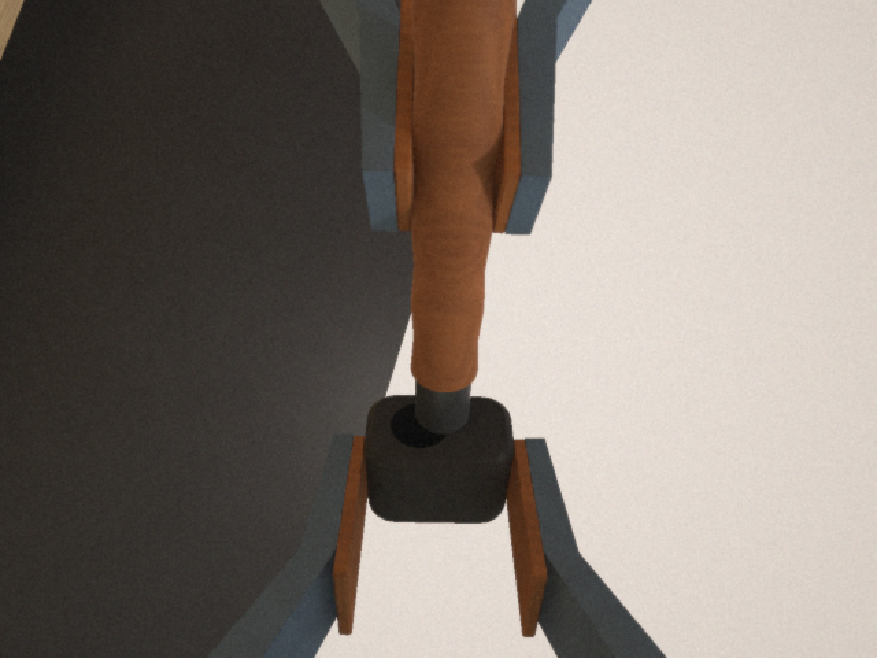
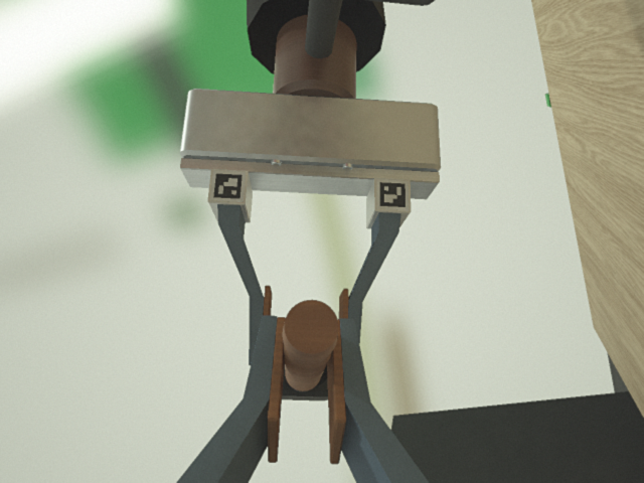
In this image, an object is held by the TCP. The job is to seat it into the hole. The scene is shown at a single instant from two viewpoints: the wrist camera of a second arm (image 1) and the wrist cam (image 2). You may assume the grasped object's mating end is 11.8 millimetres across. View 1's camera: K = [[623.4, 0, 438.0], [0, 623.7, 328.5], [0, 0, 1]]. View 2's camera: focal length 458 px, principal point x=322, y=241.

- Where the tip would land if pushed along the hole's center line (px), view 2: x=302, y=377
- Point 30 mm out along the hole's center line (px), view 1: x=422, y=318
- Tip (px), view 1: x=441, y=414
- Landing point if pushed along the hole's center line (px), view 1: x=441, y=414
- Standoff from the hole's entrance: 0 mm
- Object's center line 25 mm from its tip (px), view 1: x=446, y=327
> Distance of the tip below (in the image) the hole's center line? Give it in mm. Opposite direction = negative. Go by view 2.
3
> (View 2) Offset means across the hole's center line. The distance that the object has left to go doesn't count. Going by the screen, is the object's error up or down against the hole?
The error is down on the screen.
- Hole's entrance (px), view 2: x=314, y=370
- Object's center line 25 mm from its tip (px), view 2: x=304, y=368
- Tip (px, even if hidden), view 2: x=302, y=377
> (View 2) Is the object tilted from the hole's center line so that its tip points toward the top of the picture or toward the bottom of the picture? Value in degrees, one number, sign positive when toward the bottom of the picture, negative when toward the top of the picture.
0
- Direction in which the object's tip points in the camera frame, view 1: [-0.03, 0.76, 0.65]
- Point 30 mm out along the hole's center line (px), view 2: x=318, y=357
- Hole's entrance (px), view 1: x=420, y=424
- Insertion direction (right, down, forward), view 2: [-0.06, 0.40, 0.91]
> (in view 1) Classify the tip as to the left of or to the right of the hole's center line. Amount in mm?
5 mm right
